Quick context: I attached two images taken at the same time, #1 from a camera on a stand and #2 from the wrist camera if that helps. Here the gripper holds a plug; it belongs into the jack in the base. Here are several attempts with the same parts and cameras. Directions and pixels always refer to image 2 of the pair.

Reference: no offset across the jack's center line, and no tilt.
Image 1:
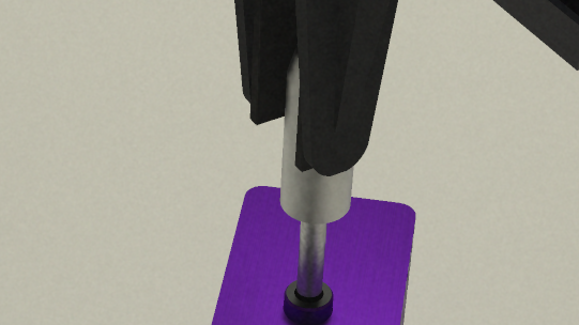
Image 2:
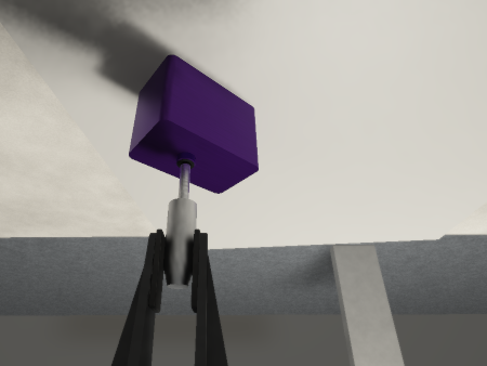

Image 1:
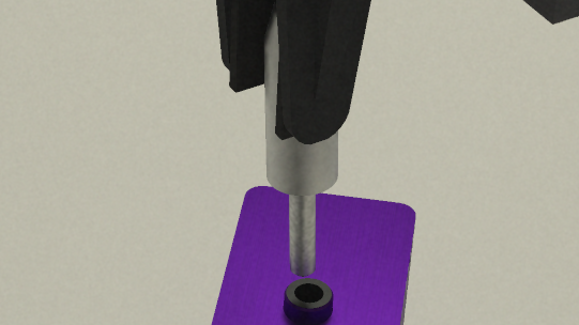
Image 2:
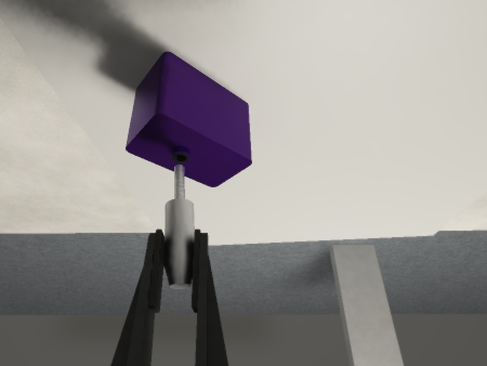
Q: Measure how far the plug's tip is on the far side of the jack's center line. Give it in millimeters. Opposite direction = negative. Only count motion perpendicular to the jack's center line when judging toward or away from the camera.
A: -1.4
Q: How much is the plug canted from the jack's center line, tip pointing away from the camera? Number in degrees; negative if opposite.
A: 2
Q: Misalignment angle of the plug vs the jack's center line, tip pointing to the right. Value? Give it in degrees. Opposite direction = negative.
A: -4

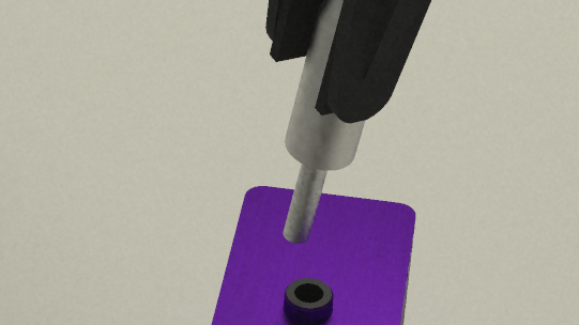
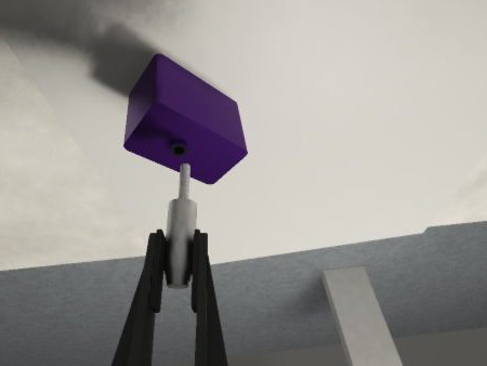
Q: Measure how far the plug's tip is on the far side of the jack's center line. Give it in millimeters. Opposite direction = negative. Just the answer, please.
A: -1.7
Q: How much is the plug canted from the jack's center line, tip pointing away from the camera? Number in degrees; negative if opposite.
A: -7
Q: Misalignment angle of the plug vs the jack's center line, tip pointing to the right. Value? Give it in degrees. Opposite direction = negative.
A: 5
